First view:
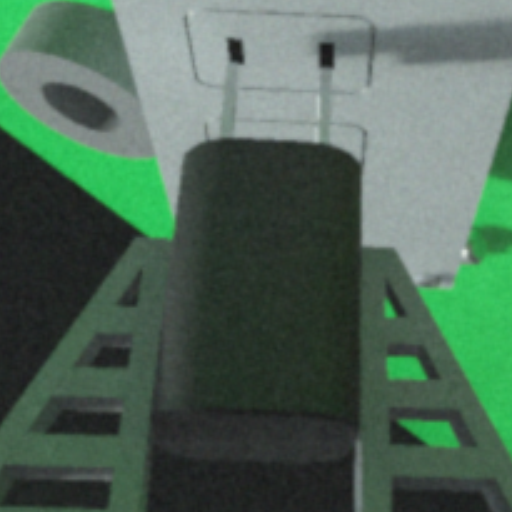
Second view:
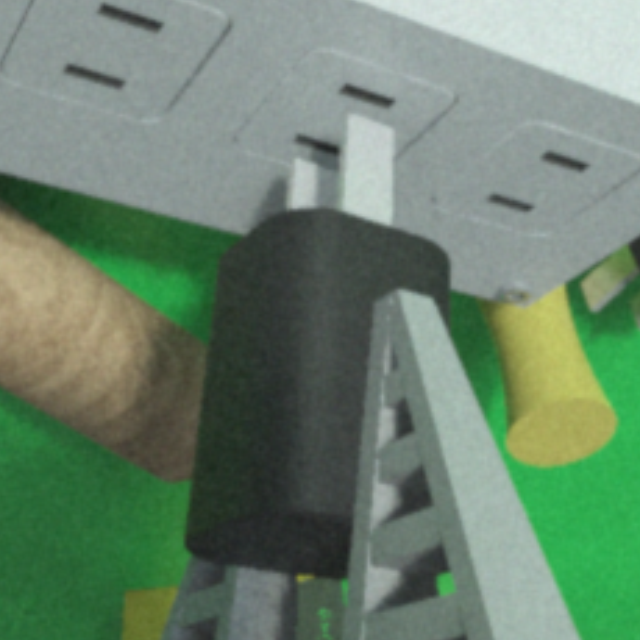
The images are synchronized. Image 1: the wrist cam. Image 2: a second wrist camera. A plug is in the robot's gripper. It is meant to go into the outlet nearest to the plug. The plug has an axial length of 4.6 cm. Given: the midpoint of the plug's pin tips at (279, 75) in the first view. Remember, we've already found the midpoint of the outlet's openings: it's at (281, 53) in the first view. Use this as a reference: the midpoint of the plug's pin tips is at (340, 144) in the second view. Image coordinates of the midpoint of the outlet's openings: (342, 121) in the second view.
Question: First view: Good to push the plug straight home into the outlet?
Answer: No. Roll the plug 4° counterclockwise, as seen from its back end. Then push it straight in.
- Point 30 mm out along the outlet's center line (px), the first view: (262, 263)
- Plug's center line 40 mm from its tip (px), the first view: (258, 378)
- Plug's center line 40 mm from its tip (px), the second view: (321, 482)
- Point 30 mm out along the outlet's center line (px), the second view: (332, 352)
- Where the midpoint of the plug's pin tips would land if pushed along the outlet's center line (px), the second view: (341, 121)
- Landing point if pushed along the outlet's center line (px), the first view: (280, 54)
